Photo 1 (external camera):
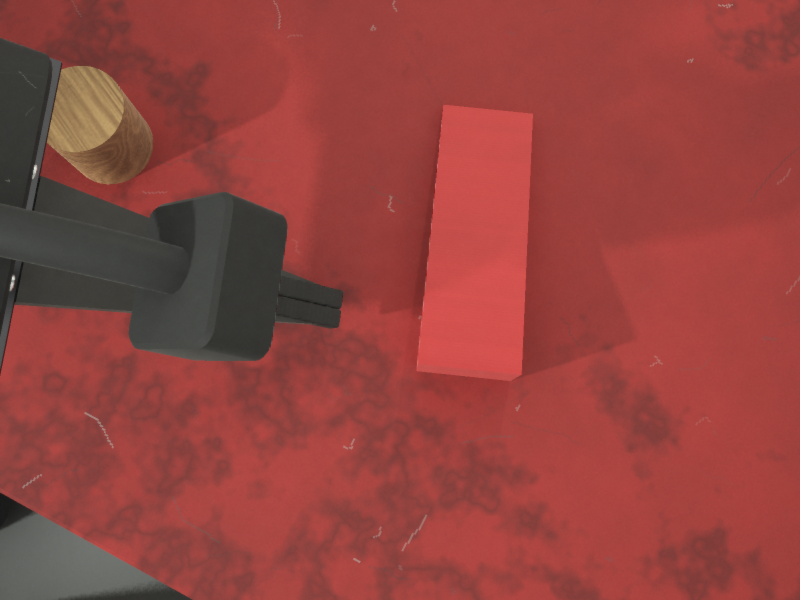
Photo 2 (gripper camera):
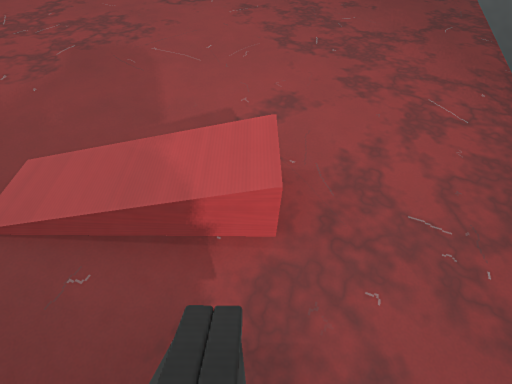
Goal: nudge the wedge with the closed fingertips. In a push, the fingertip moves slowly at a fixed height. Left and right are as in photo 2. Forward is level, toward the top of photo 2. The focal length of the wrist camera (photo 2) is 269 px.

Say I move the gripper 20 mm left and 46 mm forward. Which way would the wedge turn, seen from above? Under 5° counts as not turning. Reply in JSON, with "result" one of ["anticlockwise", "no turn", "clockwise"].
{"result": "no turn"}
